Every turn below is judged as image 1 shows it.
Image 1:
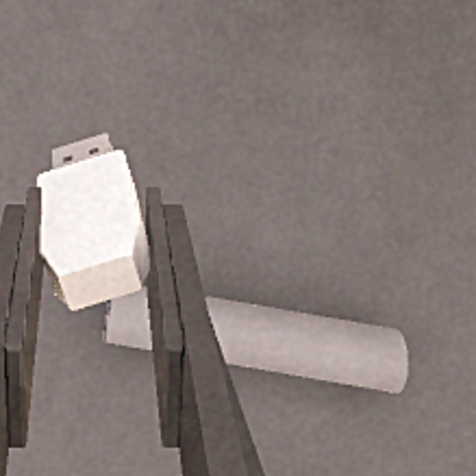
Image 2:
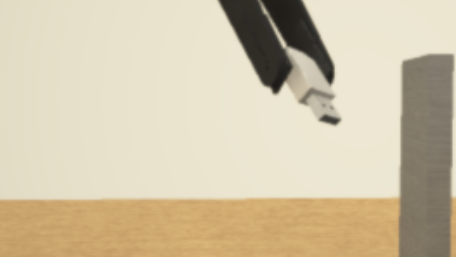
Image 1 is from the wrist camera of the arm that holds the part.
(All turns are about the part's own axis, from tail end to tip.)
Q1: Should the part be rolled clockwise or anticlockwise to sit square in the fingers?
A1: Clockwise
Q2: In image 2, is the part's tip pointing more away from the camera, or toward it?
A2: Toward
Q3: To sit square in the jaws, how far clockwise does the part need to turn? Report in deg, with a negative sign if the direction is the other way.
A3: +16
